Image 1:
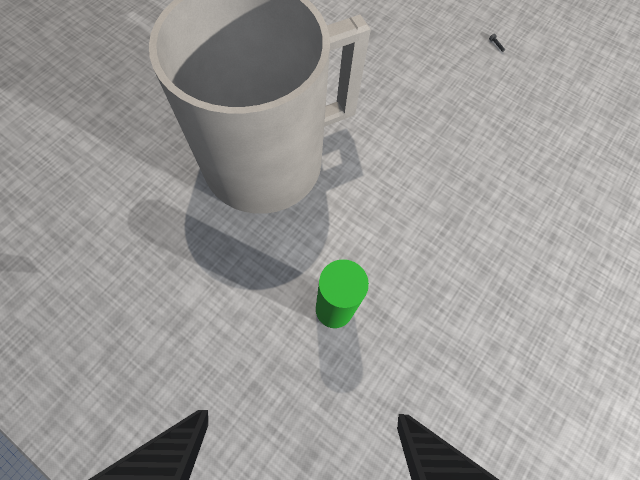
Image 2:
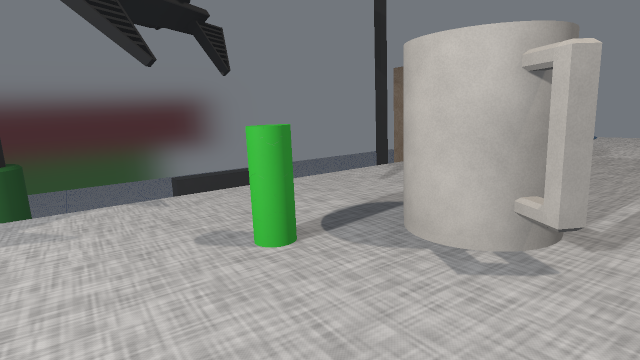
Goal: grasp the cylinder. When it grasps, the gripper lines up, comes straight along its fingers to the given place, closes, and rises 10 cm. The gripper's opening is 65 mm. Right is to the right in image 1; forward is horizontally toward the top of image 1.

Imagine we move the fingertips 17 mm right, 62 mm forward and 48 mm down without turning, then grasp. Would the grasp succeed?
Yes.

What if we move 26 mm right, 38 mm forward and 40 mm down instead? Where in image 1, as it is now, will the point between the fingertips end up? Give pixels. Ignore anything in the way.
(360, 326)

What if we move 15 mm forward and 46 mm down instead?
(304, 376)
